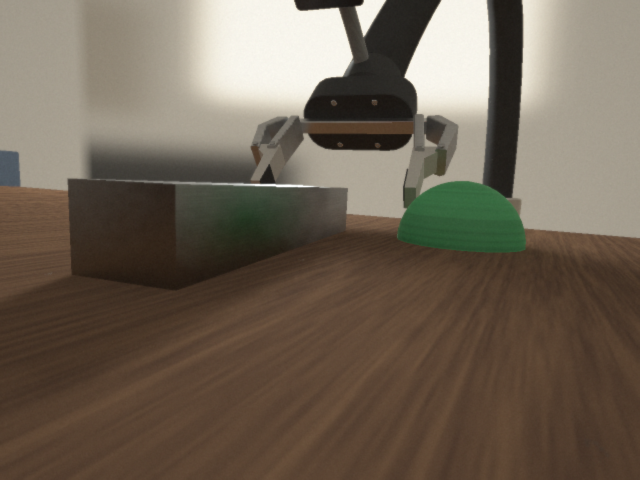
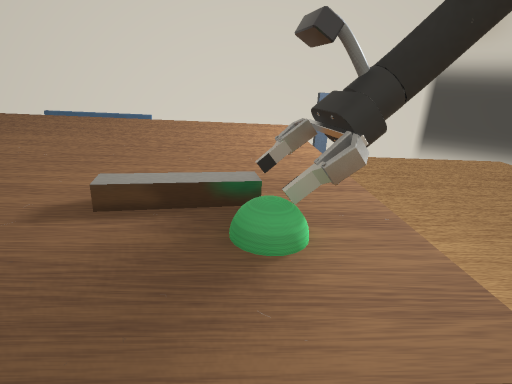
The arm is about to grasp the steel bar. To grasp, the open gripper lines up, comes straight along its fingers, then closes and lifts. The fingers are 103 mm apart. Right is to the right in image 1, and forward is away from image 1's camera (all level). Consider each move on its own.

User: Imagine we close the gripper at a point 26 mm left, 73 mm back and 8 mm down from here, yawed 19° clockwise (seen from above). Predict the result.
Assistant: It swings in the fingers, since they grip too far from its center of mass.

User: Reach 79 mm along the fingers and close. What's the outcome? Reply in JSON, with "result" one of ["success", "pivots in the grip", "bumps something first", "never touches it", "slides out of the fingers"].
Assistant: {"result": "bumps something first"}

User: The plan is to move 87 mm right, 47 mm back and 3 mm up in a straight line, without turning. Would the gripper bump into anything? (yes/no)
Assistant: yes

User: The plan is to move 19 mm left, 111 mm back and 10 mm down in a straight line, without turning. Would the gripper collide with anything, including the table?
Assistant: Yes

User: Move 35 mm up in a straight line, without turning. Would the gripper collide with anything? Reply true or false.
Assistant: false

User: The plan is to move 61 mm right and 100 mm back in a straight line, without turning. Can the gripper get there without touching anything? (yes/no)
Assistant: no
